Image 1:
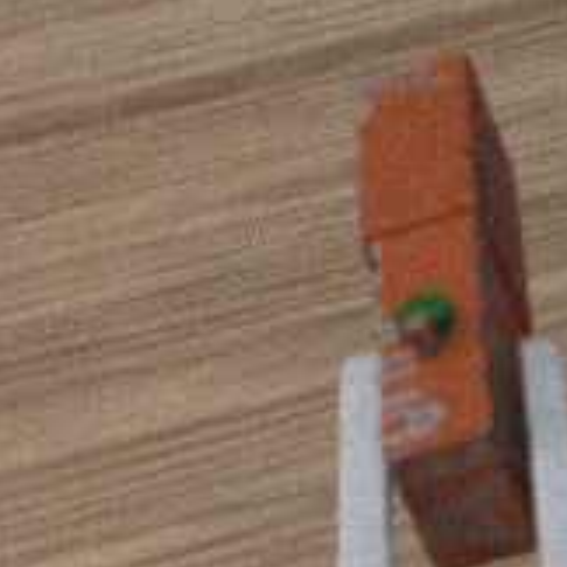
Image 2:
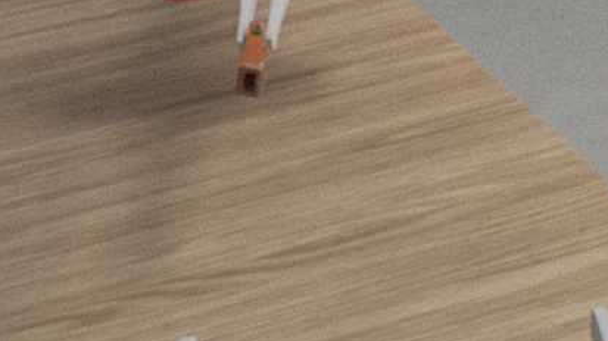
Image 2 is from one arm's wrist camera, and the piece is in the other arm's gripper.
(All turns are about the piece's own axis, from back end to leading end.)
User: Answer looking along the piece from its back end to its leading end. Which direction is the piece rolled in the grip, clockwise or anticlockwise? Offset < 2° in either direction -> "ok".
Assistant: Anticlockwise
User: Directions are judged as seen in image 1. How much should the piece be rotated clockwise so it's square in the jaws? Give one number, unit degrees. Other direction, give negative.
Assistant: +16
